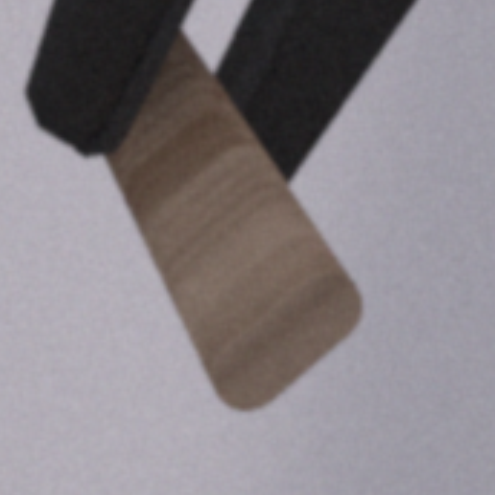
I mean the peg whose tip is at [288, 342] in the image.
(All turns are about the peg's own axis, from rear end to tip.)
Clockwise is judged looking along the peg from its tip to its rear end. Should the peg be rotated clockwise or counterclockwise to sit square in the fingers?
counterclockwise
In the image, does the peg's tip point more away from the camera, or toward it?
toward
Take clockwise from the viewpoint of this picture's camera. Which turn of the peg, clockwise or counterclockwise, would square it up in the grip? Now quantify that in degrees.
15 degrees counterclockwise
